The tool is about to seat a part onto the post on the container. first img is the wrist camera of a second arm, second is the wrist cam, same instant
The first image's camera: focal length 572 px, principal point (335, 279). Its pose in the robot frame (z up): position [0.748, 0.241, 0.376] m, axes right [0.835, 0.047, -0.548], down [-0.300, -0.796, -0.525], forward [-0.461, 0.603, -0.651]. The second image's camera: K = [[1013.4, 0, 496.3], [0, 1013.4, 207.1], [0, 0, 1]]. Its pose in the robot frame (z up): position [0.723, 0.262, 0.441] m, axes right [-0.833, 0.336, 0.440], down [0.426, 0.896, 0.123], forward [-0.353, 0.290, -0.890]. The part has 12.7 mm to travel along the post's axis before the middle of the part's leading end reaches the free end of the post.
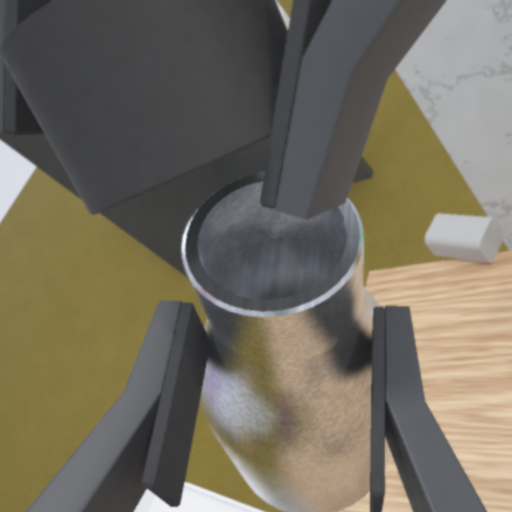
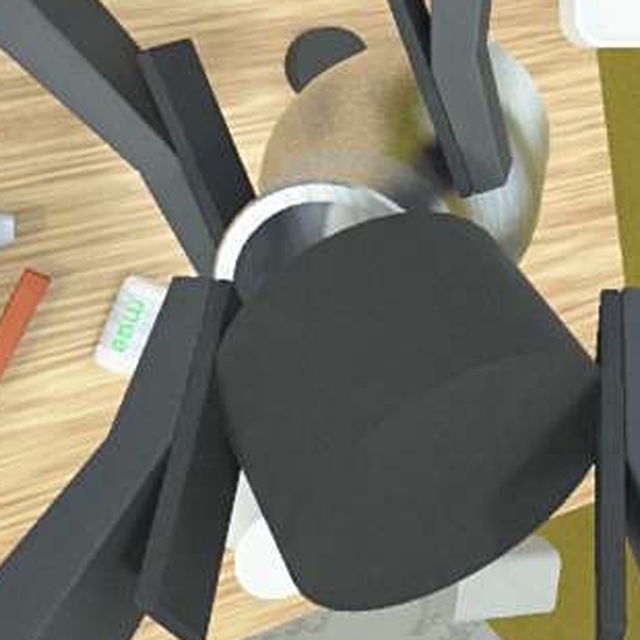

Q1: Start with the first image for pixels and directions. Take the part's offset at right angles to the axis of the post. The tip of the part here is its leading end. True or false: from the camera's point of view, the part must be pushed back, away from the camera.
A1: False

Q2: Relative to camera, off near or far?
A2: Far

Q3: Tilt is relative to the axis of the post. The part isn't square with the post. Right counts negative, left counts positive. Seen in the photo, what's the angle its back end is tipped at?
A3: 11°

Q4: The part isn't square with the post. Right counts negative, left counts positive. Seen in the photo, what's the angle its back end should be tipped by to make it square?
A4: -11°

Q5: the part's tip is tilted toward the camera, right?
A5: yes
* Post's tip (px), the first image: (272, 235)
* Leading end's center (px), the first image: (209, 162)
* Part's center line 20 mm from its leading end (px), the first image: (136, 14)
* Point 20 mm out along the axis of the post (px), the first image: (251, 135)
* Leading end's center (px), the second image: (369, 338)
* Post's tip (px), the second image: (326, 294)
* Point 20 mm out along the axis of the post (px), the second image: (276, 364)
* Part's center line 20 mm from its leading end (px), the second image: (460, 486)
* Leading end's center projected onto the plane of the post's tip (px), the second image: (391, 296)
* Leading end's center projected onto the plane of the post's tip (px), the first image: (227, 221)
